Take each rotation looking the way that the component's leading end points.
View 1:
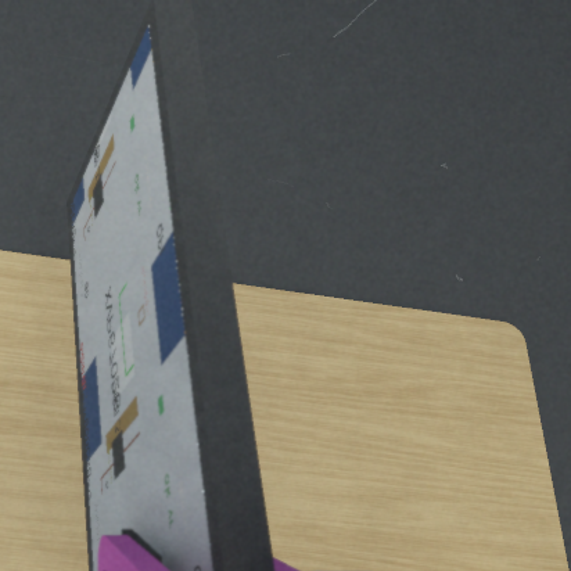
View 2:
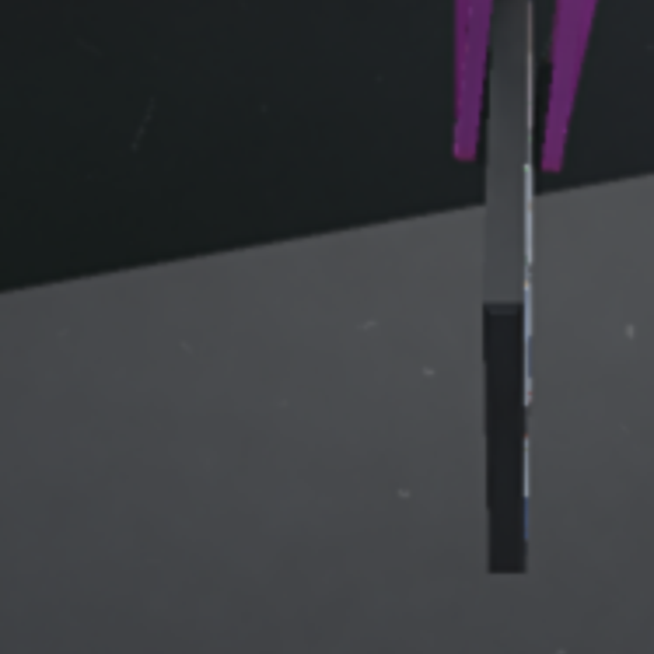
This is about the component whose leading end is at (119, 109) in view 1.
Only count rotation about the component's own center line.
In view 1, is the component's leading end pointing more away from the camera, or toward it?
away

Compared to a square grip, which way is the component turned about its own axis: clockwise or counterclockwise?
clockwise
